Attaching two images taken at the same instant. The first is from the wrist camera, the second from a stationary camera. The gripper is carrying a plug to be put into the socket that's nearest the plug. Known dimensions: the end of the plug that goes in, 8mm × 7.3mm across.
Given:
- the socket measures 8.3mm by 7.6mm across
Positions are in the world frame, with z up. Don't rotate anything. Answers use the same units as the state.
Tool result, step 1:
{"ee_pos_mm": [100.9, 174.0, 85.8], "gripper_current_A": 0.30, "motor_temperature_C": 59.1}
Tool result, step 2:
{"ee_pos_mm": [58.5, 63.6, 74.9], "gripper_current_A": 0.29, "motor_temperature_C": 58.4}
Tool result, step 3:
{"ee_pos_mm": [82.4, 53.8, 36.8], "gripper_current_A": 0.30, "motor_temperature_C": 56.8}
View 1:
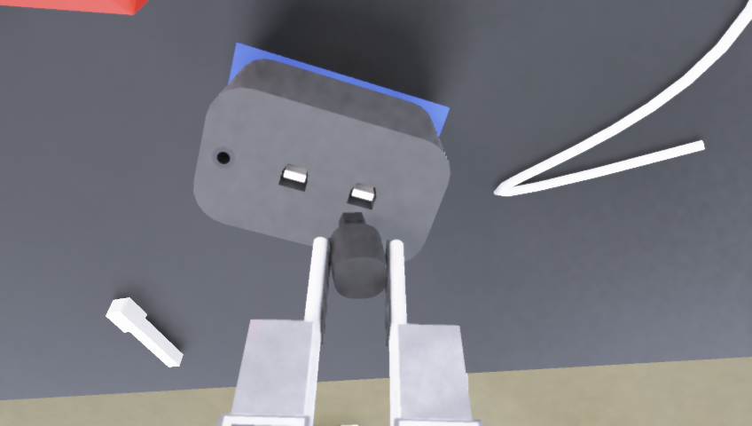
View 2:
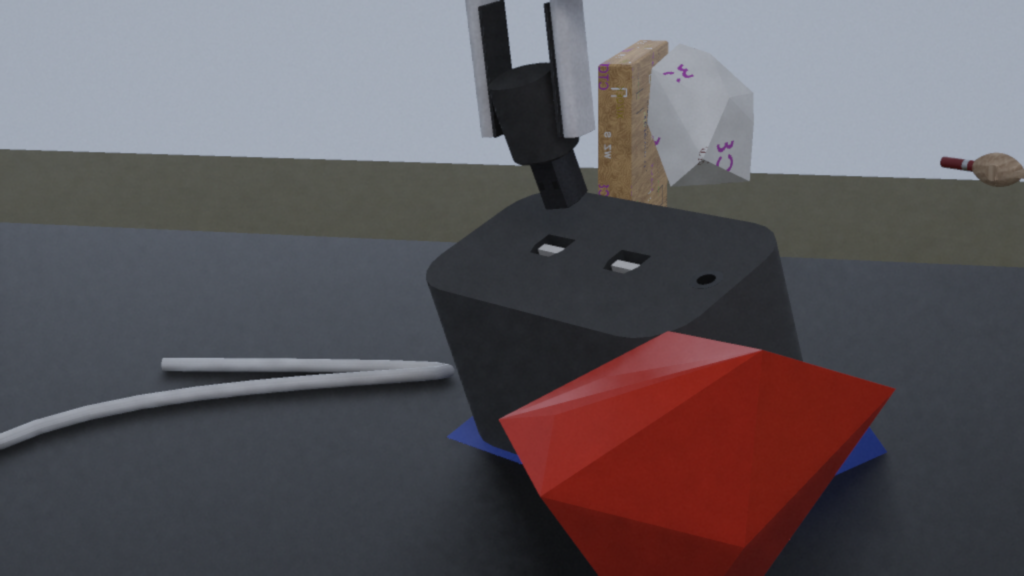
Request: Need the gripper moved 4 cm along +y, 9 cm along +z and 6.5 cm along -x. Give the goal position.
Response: [17.4, 93.8, 126.8]
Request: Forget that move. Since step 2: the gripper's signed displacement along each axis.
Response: [23.9, -9.8, -38.1]
